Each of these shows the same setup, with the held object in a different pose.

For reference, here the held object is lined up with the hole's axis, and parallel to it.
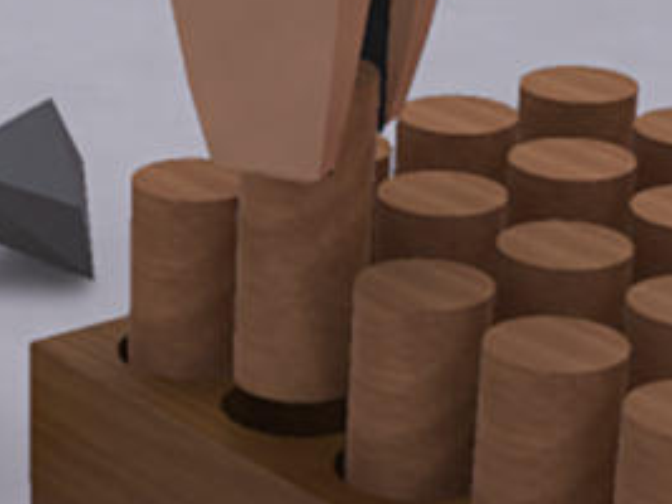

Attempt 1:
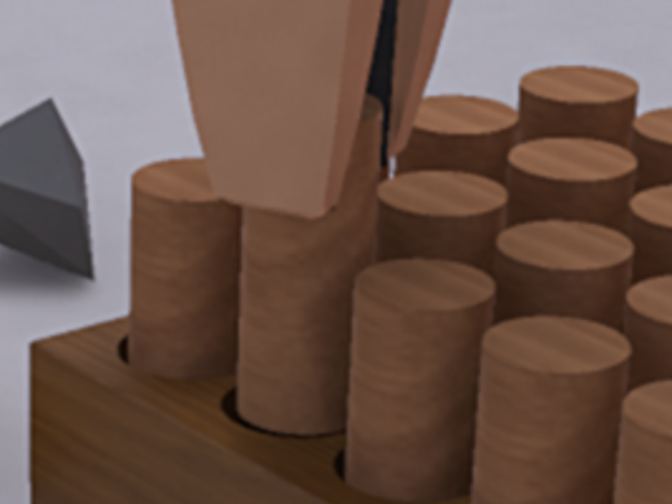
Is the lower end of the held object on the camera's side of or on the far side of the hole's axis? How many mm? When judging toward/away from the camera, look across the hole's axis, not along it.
1.1 mm to the camera's side

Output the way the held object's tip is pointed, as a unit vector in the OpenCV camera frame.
[0.02, 0.89, 0.46]

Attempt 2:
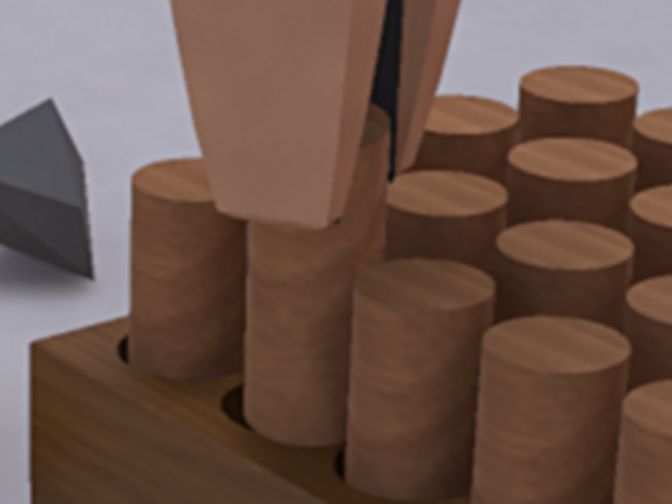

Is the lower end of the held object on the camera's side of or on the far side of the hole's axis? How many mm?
5.9 mm to the camera's side

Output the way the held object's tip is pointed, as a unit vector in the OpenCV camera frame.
[0.03, 0.83, 0.56]

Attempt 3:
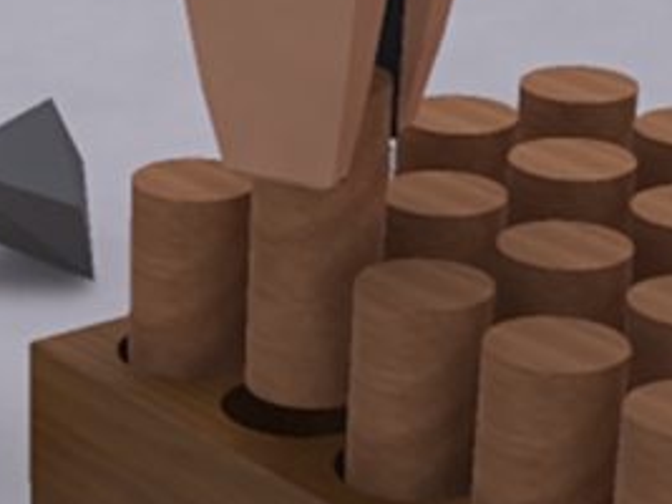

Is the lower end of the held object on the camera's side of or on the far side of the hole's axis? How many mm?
0.3 mm to the camera's side

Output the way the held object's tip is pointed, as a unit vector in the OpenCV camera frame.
[0.01, 0.89, 0.46]

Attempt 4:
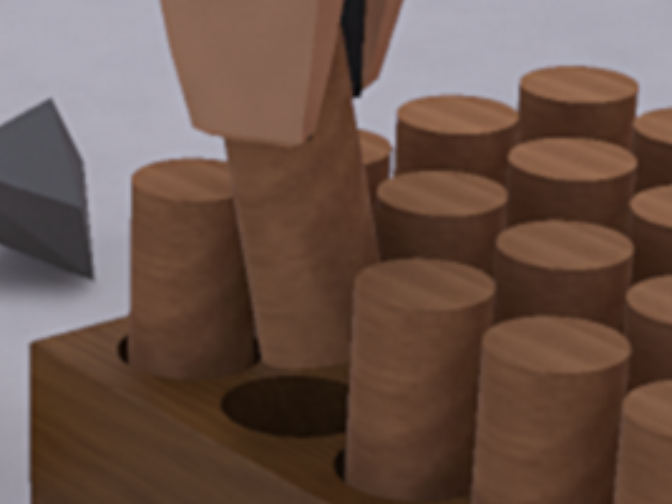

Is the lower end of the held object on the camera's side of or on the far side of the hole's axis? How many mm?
1.4 mm to the far side

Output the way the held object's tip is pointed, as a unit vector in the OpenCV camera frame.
[0.20, 0.92, 0.33]

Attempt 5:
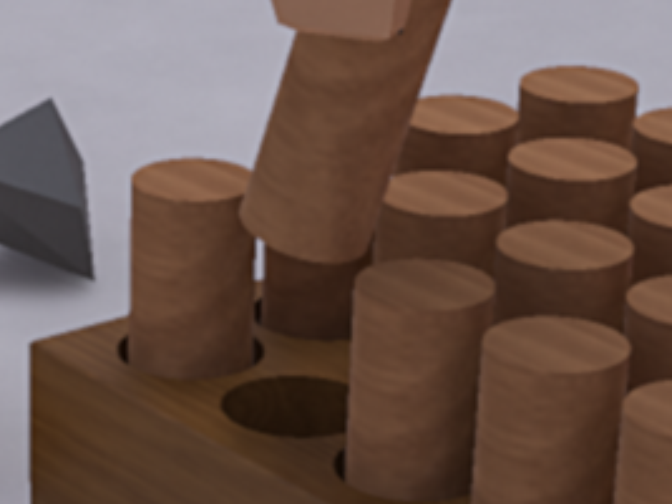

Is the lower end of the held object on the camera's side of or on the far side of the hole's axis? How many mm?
0.1 mm to the far side

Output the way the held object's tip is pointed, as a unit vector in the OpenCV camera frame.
[-0.22, 0.79, 0.57]

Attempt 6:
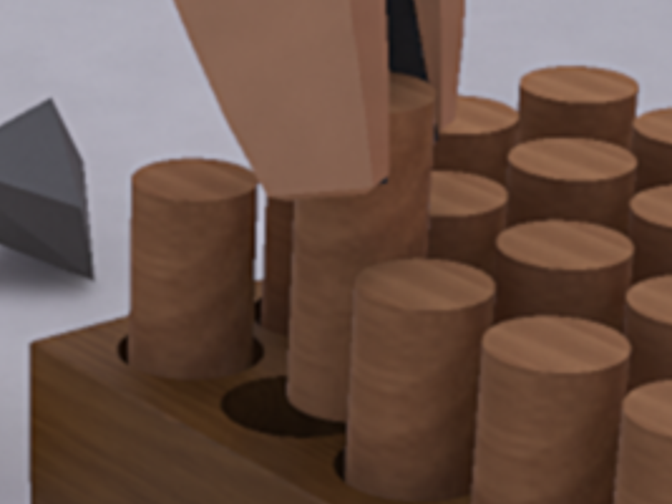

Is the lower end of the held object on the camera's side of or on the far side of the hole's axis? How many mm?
1.2 mm to the camera's side

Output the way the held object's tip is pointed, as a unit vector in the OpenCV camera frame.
[0.01, 0.89, 0.46]
